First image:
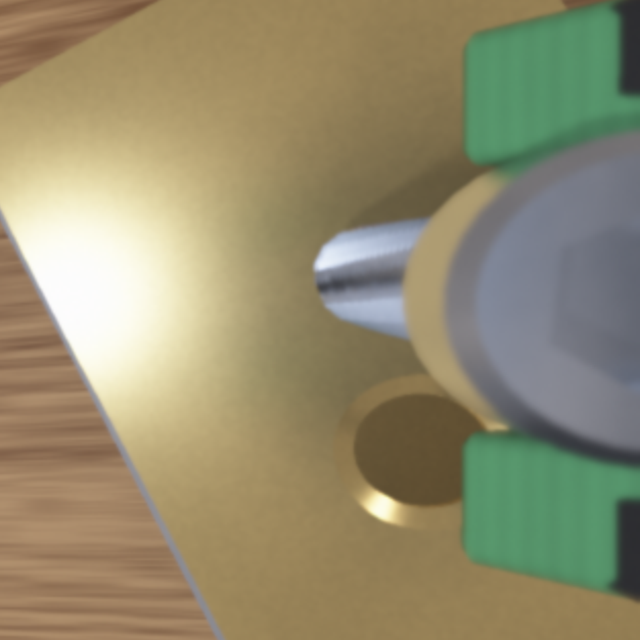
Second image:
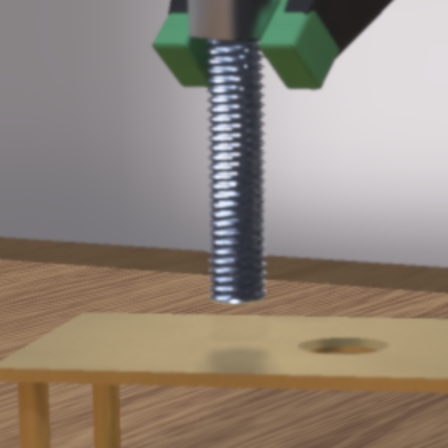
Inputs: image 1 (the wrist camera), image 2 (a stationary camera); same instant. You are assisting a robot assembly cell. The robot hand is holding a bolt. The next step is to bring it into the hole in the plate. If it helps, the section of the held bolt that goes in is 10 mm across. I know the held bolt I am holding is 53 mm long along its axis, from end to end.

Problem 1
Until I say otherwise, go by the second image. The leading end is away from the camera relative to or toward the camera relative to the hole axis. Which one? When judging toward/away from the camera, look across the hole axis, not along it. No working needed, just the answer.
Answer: away
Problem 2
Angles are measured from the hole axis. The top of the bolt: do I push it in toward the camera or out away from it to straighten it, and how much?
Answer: Out away from the camera, 4 degrees
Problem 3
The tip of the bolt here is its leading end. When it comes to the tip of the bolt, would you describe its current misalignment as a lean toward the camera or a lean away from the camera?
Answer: Away
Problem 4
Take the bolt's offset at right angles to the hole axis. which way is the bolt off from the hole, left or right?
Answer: left
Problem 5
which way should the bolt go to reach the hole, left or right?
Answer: right
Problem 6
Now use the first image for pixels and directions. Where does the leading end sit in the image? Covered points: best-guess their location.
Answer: [375, 274]
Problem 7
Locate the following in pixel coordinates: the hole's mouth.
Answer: [426, 452]
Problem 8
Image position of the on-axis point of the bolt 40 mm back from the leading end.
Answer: [547, 290]
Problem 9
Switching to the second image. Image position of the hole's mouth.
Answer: [343, 345]
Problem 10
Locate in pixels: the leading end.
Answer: [237, 299]
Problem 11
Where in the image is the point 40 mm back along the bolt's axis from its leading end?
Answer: [235, 64]
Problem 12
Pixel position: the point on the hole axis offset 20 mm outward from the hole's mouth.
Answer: [342, 228]
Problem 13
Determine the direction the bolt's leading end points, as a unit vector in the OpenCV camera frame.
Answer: [0.00, 0.98, 0.22]
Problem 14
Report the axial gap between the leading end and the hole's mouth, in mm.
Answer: 7.3 mm
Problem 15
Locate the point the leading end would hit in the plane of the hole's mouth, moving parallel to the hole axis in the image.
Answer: [238, 341]
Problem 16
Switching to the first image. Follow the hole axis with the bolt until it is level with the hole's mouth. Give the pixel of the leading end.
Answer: [353, 276]
